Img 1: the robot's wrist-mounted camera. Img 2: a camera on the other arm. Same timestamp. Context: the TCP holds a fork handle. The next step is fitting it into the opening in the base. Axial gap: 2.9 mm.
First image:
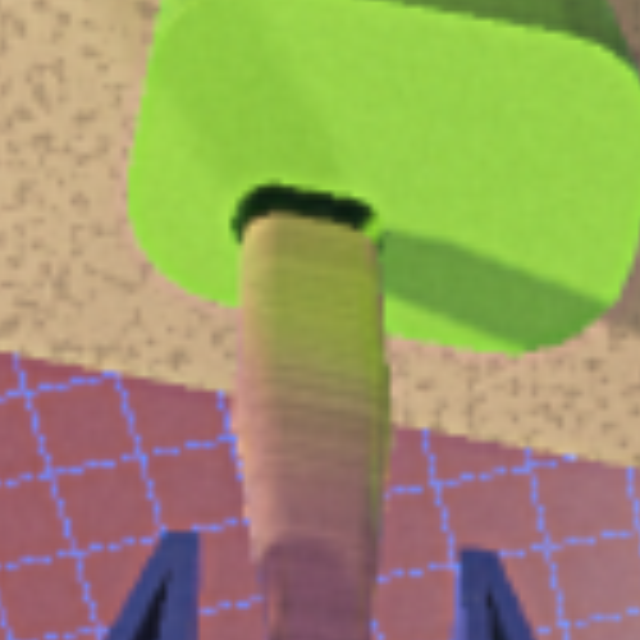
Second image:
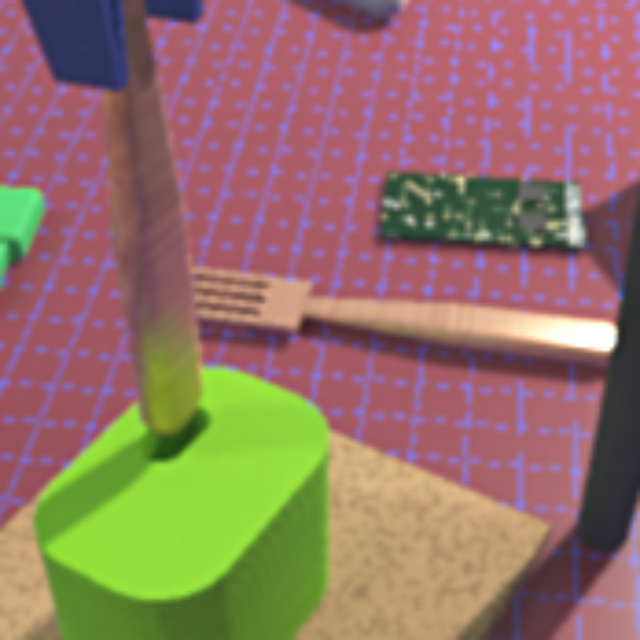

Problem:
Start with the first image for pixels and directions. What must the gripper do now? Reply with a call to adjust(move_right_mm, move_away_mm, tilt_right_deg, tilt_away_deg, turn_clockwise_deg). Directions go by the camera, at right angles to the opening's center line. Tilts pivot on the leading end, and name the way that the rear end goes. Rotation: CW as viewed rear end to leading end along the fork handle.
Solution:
adjust(-0.1, 0.4, 0, 0, 0)
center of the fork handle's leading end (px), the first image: [309, 236]
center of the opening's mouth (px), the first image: [308, 229]
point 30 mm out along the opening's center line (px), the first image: [309, 361]
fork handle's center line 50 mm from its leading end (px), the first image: [315, 486]
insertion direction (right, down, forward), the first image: [0.06, -0.35, 0.93]
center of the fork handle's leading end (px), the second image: [174, 421]
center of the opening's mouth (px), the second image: [173, 432]
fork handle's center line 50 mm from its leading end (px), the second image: [141, 162]
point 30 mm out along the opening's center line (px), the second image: [156, 292]
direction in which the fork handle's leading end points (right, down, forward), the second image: [-0.01, 0.68, 0.74]
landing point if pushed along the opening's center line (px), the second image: [176, 433]
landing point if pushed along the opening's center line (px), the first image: [309, 225]
